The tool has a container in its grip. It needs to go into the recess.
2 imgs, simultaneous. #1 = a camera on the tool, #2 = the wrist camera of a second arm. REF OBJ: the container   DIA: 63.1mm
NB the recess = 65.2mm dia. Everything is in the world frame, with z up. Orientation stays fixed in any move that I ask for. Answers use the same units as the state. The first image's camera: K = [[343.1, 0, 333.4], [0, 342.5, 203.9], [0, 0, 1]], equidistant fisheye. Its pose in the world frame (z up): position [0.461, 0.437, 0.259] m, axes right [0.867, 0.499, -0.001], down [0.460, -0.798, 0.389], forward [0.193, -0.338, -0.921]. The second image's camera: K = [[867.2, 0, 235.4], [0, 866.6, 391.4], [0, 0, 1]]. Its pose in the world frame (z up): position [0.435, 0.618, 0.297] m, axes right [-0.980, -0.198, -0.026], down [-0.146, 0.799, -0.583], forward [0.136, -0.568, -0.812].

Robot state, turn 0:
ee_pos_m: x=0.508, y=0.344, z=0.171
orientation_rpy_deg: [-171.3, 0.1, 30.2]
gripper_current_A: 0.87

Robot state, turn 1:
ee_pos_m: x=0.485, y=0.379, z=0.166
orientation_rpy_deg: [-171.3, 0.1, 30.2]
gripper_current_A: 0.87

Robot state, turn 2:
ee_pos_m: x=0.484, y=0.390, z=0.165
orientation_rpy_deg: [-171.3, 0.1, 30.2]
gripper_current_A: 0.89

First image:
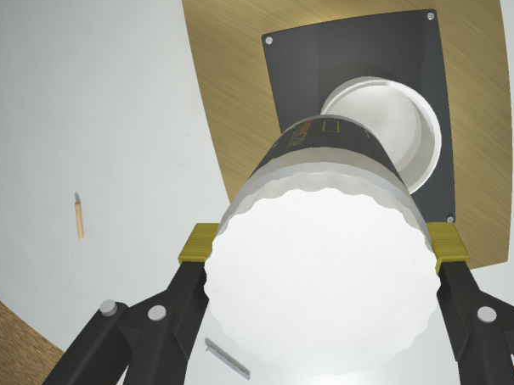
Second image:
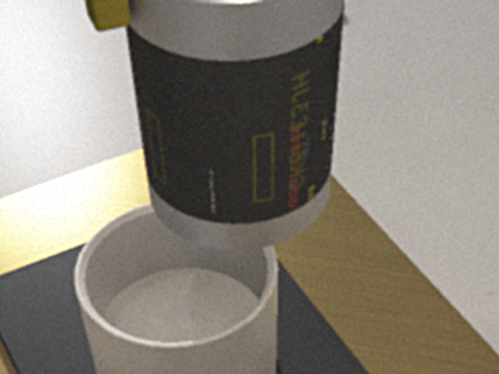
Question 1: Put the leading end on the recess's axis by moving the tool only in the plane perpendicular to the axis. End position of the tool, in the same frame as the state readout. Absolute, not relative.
x=0.502, y=0.415, z=0.165

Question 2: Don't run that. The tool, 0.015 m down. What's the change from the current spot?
x=0.000, y=0.000, z=-0.015
